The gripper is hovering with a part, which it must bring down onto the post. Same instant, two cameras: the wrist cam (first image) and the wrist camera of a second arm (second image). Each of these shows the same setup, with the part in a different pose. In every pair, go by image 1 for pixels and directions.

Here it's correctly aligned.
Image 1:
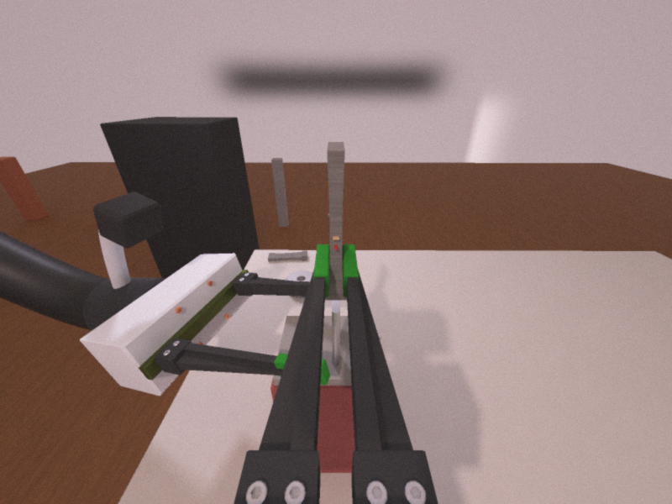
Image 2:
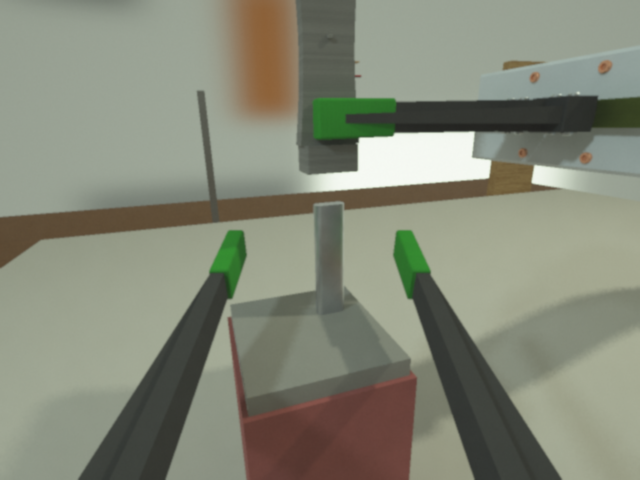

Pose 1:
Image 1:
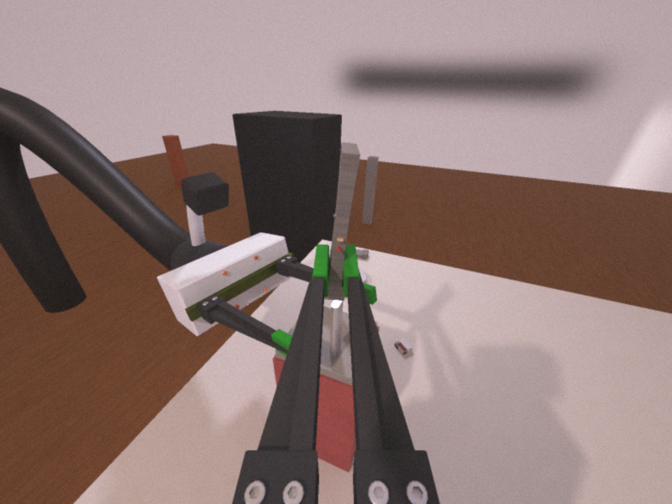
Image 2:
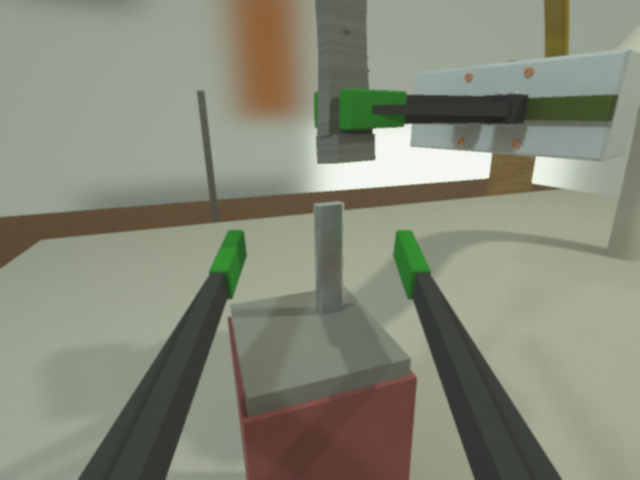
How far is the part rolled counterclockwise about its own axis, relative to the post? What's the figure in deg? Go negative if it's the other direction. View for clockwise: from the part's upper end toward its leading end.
21
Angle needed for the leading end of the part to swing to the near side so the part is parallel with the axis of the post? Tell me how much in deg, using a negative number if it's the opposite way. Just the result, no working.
1
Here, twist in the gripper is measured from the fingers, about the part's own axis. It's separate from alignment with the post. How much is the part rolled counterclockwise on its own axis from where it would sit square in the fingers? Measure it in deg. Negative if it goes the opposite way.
0
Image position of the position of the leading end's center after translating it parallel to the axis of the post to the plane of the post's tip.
(332, 308)
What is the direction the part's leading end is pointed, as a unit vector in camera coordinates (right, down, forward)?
[-0.10, 0.84, 0.53]

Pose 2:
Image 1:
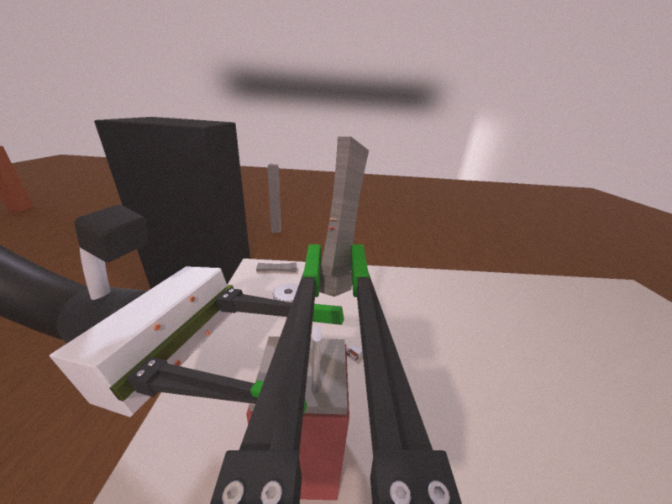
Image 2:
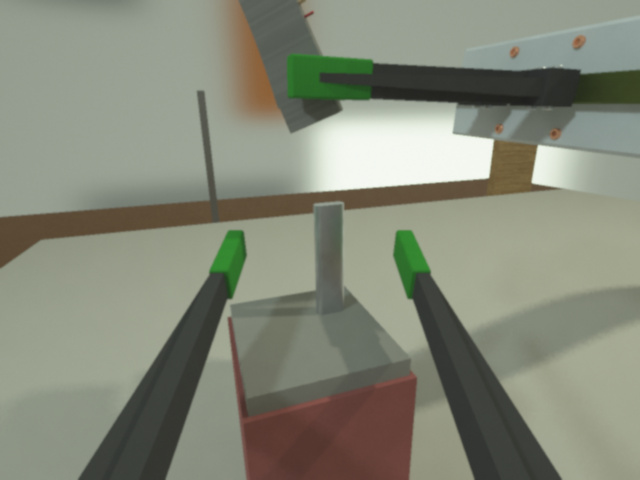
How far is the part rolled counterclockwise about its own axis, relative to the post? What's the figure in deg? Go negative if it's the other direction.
-31
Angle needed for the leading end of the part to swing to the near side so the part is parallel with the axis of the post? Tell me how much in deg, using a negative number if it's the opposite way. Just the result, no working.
-21
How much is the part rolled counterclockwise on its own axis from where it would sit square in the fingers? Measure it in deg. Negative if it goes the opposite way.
-29
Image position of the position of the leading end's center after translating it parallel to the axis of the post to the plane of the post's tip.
(330, 332)
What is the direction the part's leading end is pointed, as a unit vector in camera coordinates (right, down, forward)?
[-0.14, 0.98, 0.13]

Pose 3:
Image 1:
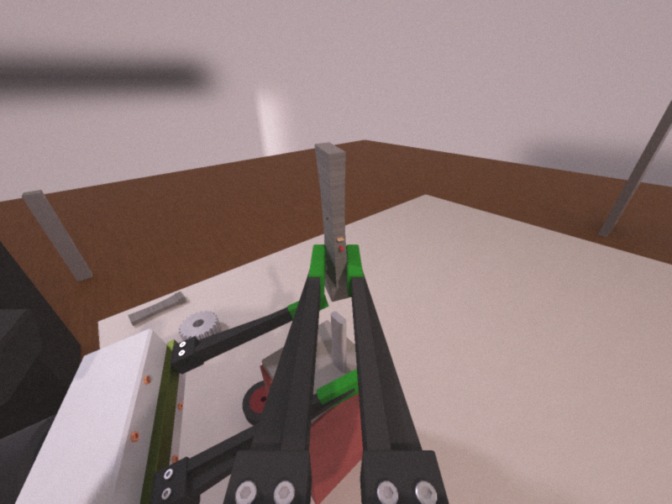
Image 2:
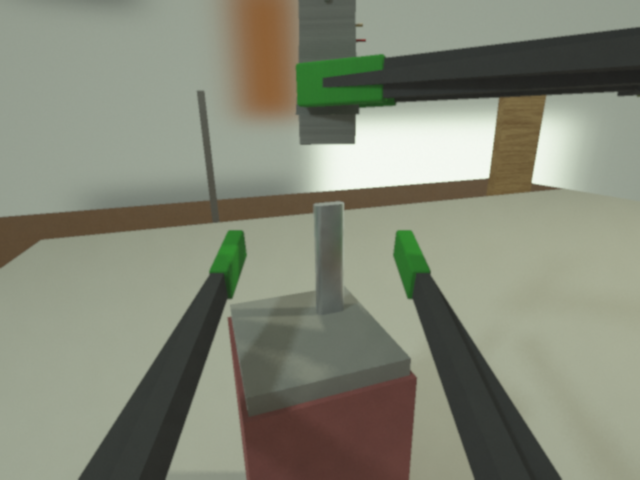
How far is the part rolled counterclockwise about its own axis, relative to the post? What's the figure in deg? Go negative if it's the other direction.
-22
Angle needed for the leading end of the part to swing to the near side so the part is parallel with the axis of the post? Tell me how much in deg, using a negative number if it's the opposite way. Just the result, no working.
1
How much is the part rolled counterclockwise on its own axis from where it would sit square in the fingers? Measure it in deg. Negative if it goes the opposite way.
17
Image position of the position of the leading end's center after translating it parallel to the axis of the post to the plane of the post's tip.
(338, 317)
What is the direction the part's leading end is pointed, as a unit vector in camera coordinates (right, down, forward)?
[0.05, 0.84, 0.54]

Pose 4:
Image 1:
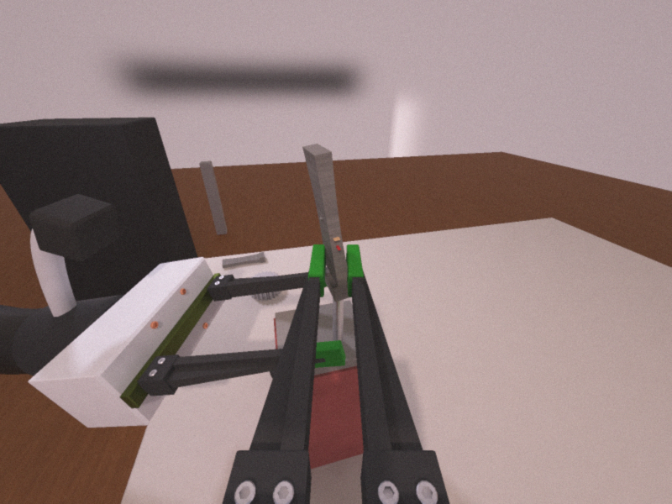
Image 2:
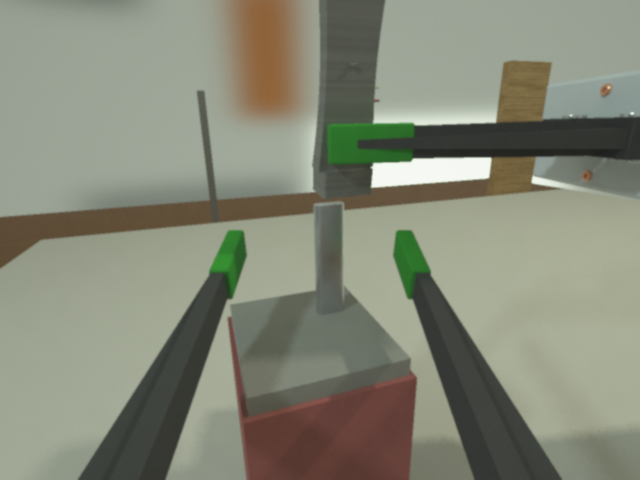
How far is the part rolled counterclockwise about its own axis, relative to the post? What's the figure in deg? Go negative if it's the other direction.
4
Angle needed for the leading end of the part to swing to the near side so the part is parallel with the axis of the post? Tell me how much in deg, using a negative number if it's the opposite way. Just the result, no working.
2
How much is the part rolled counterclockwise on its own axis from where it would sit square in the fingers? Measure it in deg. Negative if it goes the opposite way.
18
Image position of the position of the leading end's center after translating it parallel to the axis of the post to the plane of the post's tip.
(340, 293)
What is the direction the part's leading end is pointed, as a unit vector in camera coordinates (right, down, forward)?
[0.14, 0.83, 0.53]

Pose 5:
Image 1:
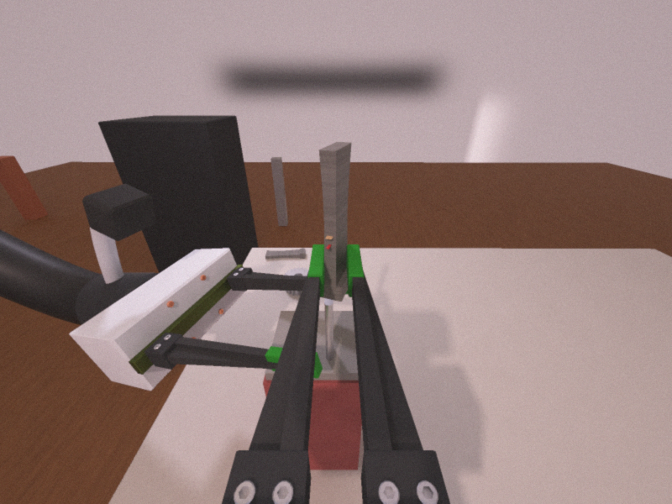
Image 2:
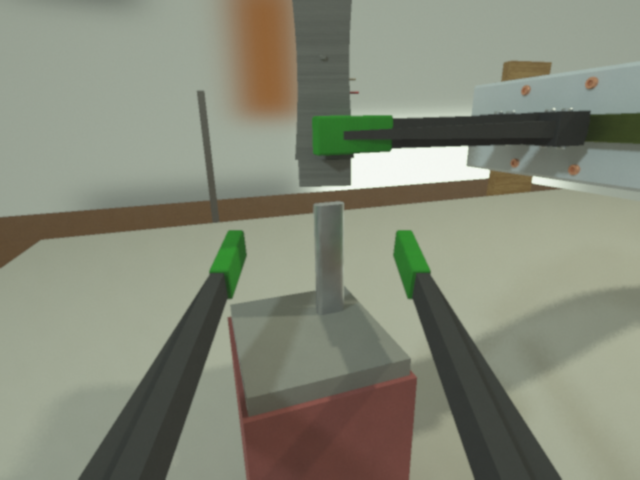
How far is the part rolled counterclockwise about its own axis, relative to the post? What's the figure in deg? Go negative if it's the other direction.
-19
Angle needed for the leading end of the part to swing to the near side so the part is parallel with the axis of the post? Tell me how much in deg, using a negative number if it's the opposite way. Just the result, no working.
0
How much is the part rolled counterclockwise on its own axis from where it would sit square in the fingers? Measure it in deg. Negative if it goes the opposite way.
-19
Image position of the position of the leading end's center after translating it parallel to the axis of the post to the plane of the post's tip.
(336, 298)
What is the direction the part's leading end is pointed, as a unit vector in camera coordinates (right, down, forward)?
[0.00, 0.86, 0.51]
